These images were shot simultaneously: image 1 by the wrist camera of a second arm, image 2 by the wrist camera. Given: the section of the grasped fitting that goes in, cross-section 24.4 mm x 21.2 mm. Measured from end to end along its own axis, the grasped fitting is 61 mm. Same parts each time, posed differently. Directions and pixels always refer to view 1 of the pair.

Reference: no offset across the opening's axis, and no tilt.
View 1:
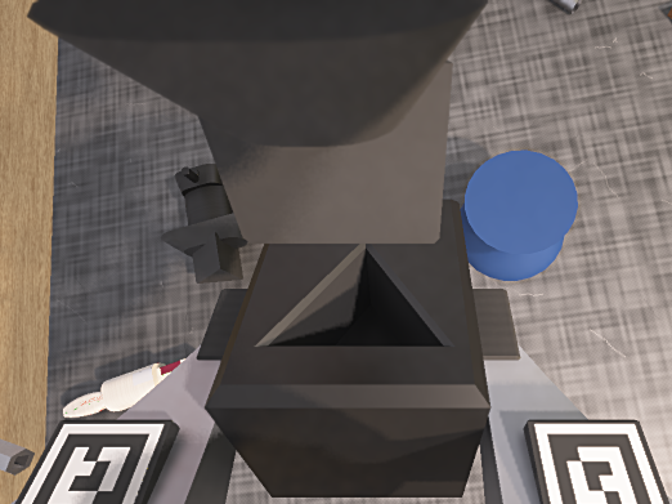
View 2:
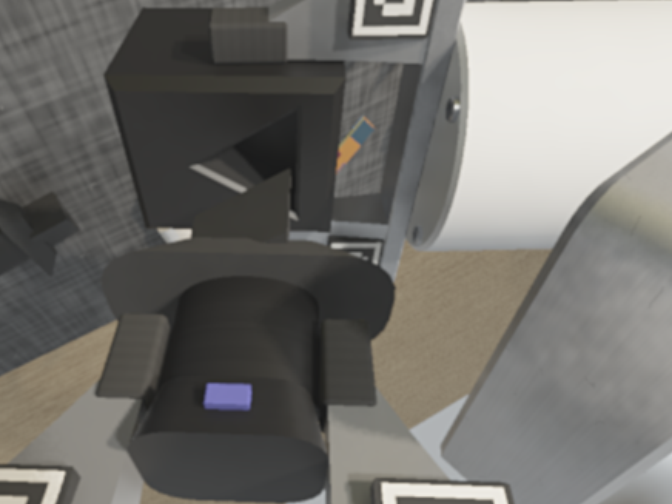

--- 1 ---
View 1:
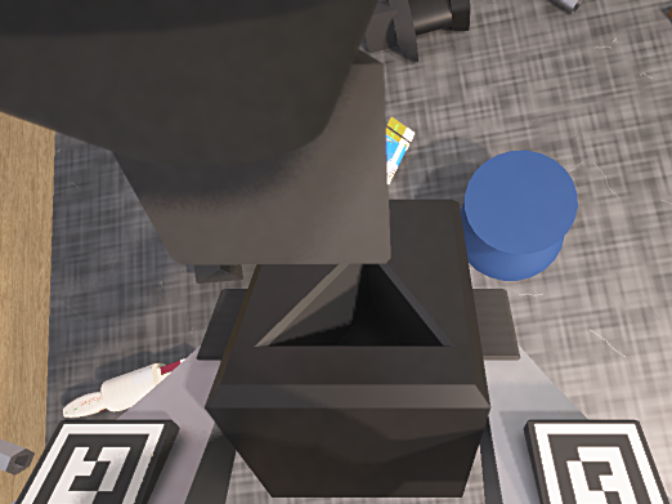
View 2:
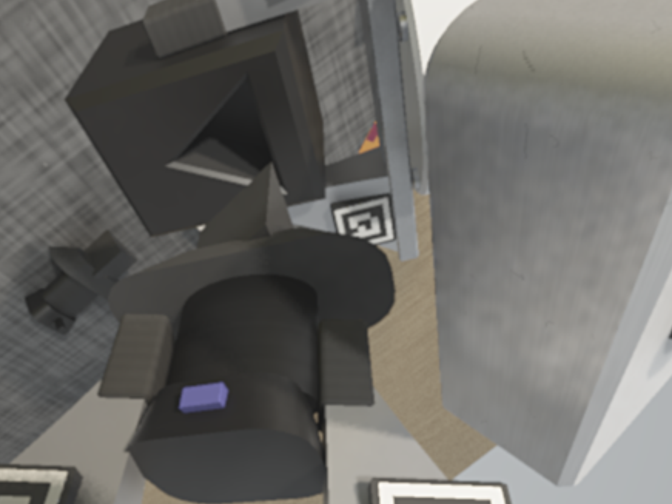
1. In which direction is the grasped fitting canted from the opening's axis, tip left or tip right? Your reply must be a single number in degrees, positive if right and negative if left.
0.0
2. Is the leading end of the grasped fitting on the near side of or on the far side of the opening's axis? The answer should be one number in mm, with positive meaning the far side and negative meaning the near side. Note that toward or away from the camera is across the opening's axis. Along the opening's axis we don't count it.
-4.2
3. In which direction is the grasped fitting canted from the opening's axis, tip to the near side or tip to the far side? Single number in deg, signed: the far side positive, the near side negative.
0.0
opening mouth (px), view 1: (359, 304)
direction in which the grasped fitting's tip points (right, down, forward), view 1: [0.00, 0.67, 0.74]

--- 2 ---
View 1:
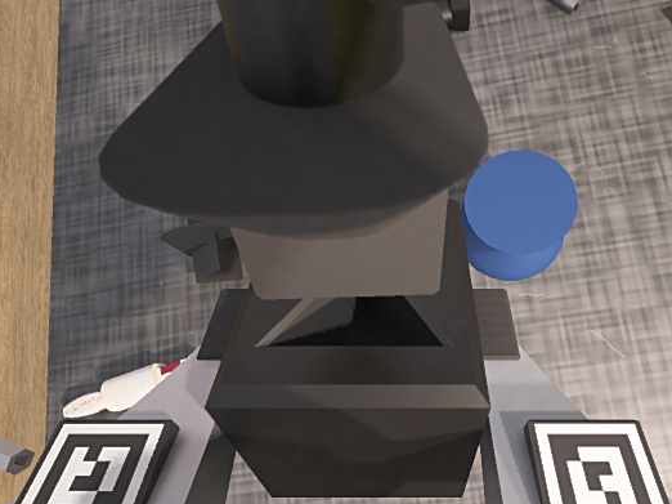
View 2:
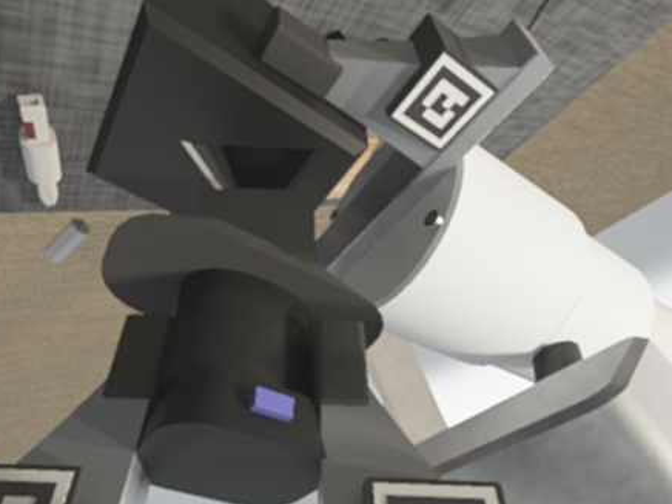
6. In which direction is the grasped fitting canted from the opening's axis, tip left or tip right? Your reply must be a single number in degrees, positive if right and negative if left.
0.0
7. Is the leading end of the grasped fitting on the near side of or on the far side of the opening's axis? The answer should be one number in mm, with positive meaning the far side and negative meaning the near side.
-2.3
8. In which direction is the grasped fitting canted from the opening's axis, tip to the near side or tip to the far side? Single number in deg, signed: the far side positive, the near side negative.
0.0
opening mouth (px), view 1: (359, 304)
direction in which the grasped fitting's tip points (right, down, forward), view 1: [0.00, 0.67, 0.74]

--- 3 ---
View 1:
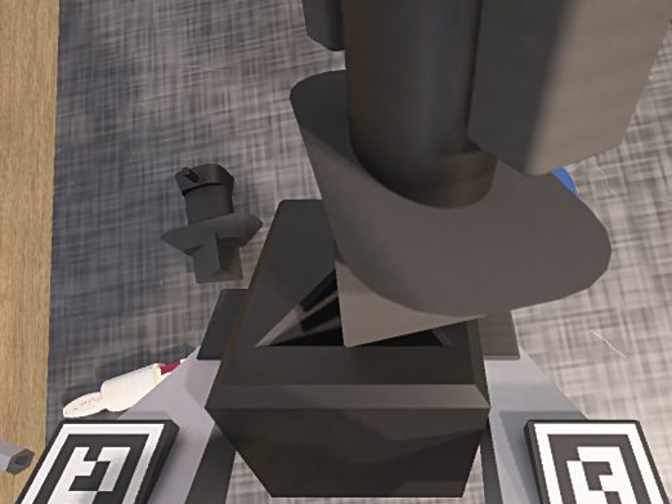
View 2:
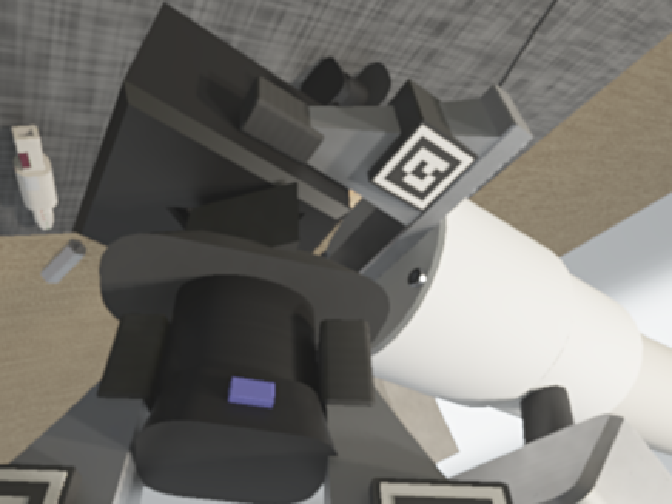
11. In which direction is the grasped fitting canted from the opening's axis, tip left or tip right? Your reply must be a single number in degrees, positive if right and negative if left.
-2.7
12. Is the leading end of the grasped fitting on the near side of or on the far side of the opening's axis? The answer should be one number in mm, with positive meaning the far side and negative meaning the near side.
-0.8
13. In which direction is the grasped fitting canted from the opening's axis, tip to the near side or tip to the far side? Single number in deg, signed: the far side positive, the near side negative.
+0.3
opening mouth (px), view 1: (359, 304)
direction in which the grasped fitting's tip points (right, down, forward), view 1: [-0.05, 0.67, 0.74]

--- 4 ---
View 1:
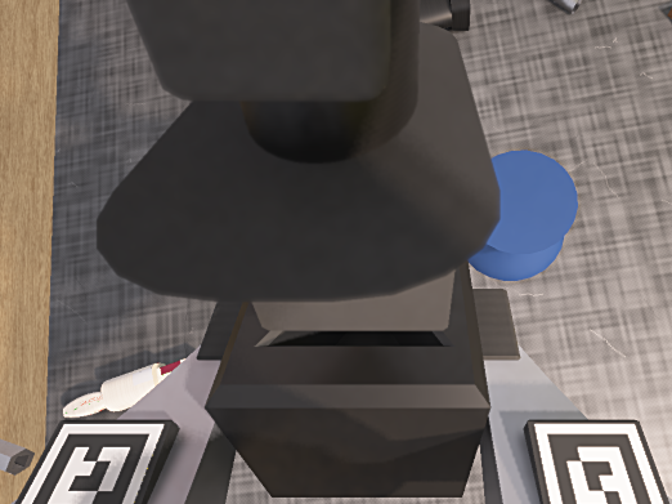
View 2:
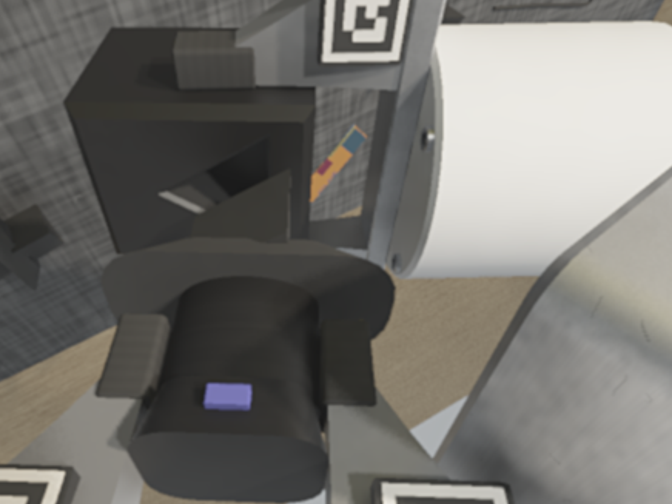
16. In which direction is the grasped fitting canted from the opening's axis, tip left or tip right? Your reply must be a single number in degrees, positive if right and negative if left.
0.0
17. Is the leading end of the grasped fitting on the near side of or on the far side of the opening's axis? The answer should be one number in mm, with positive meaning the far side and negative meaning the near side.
-6.6
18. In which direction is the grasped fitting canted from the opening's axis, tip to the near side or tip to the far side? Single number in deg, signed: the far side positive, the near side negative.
0.0
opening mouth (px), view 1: (359, 304)
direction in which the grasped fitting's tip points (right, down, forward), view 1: [0.00, 0.67, 0.74]

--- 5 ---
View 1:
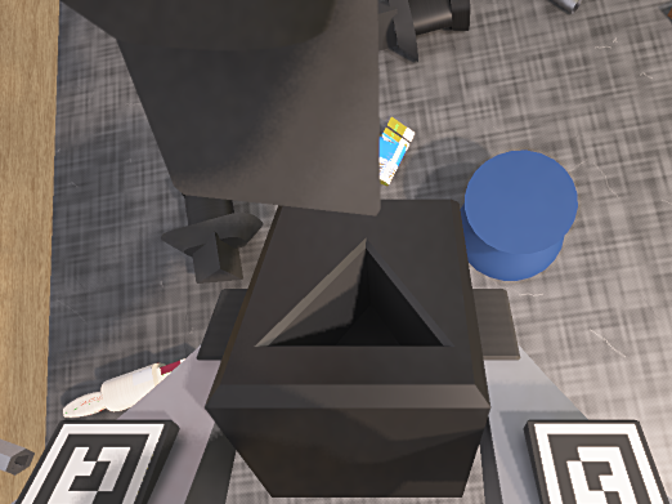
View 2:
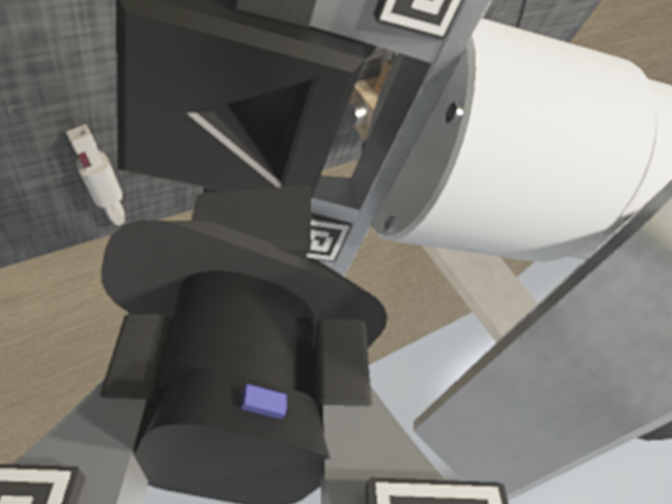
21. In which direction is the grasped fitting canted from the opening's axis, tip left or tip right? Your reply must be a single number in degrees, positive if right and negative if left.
-2.6
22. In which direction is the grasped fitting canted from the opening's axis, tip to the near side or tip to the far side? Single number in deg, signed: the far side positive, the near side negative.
-3.3
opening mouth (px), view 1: (359, 304)
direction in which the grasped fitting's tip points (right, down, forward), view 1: [-0.03, 0.72, 0.70]
